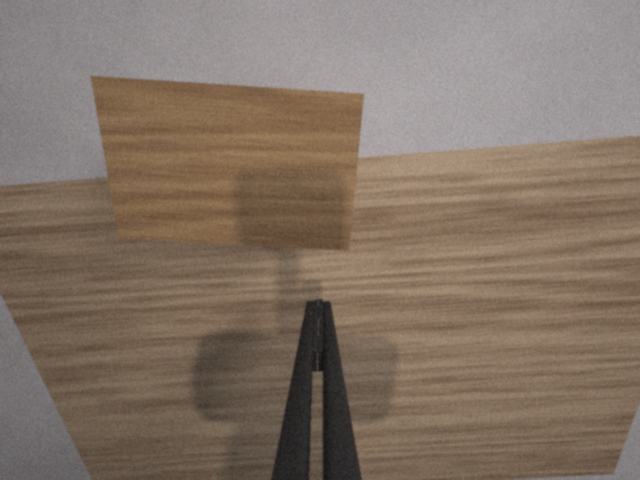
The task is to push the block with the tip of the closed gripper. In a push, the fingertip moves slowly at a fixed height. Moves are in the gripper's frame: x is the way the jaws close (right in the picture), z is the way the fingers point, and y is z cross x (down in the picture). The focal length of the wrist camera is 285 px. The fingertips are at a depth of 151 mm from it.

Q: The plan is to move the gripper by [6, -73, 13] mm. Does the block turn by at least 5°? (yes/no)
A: yes

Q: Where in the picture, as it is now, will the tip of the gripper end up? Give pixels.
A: [335, 166]

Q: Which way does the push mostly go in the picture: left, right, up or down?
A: up

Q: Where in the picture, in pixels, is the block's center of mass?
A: [256, 163]
